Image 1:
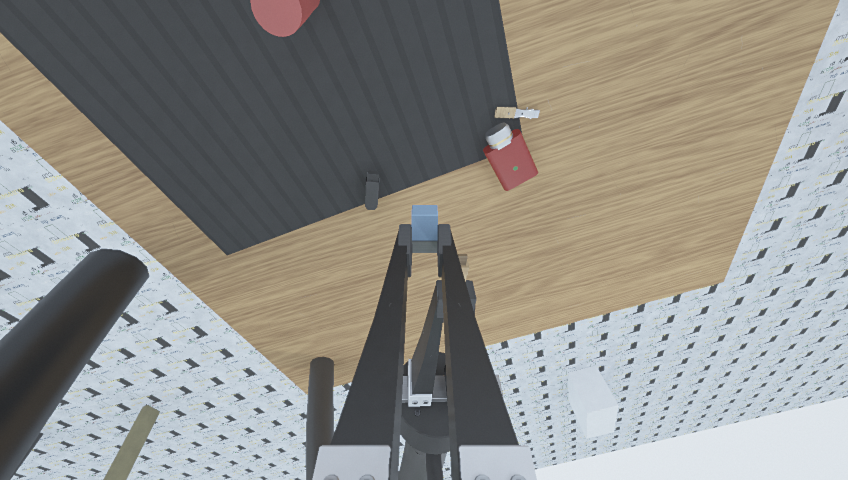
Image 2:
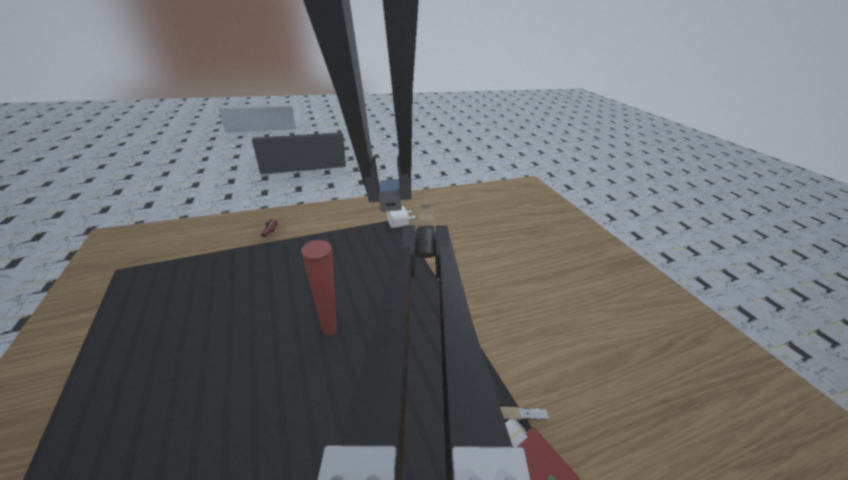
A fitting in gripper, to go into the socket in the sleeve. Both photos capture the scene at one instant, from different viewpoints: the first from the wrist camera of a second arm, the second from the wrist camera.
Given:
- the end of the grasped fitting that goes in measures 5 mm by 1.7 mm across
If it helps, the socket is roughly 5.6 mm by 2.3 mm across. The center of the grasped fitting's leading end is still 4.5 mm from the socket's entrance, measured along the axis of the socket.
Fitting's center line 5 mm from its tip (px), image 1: [461, 261]
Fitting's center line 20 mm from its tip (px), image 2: [425, 226]
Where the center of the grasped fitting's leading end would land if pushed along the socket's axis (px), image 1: [463, 248]
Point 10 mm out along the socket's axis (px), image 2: [389, 214]
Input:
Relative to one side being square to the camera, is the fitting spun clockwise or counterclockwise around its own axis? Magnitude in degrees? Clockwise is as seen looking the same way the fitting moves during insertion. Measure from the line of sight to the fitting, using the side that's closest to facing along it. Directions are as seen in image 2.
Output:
Hard to tell from this view: somewhere between 14 degrees clockwise and 18 degrees counterclockwise. A closer look or another angle would help.
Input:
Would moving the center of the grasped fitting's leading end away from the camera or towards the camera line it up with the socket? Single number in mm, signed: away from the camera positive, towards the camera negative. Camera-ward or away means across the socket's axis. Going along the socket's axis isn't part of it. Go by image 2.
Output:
1.6
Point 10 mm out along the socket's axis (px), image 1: [424, 261]
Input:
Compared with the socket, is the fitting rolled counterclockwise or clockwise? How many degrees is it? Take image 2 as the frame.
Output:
Unclear from this view: probably between 11 degrees clockwise and 21 degrees counterclockwise. I'd look again from closer, or from another side.
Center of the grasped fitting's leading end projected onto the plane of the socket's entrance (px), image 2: [425, 201]
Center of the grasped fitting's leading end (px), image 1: [462, 254]
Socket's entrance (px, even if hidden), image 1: [424, 247]
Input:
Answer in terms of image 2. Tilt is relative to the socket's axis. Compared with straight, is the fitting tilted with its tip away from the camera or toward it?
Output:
It's tilted with its tip toward the camera.
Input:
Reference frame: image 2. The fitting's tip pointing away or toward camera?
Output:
toward
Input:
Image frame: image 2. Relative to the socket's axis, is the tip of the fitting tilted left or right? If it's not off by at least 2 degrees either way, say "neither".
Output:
Right
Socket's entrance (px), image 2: [390, 204]
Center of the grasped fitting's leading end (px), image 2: [425, 205]
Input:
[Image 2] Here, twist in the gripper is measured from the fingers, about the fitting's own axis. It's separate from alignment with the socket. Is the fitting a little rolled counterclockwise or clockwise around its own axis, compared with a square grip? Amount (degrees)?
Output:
Can't tell exactly from this view: probably between 4 degrees clockwise and 28 degrees counterclockwise. I'd look again from closer, or from another side.
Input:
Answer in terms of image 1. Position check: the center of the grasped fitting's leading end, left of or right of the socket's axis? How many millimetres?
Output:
20.4 mm right
